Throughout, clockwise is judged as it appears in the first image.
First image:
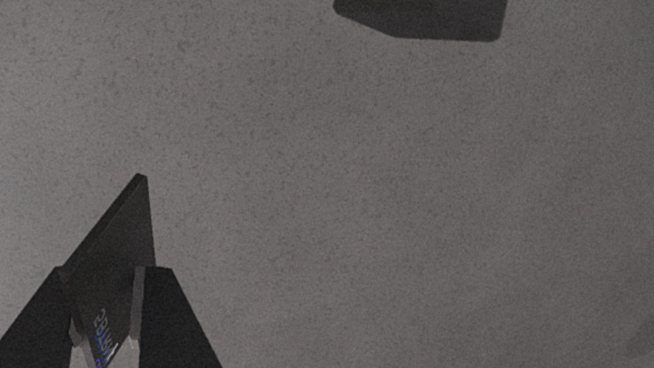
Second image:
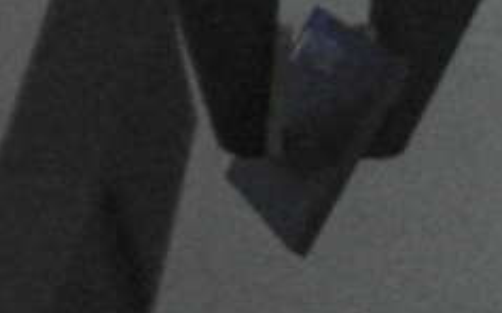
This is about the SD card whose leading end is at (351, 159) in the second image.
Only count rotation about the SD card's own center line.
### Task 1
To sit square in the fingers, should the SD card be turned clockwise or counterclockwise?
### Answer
Counterclockwise
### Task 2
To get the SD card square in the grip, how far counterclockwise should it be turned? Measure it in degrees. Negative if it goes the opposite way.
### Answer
+25
